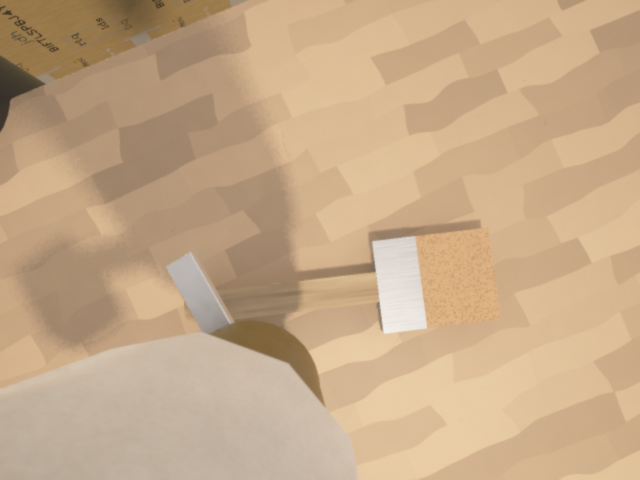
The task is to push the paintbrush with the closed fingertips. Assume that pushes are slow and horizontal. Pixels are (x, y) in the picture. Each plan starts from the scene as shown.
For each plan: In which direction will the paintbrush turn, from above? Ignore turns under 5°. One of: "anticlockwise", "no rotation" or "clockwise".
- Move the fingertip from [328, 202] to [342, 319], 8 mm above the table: anticlockwise
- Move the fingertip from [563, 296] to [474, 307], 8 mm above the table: no rotation
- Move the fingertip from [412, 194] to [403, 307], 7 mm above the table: clockwise
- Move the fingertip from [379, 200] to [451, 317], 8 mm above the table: clockwise
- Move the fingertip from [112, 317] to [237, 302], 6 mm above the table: no rotation
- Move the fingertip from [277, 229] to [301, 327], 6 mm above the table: anticlockwise
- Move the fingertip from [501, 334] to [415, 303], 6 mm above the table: anticlockwise
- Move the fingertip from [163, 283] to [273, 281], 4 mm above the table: no rotation
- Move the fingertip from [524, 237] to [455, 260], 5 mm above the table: no rotation
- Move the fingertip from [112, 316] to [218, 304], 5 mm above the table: no rotation
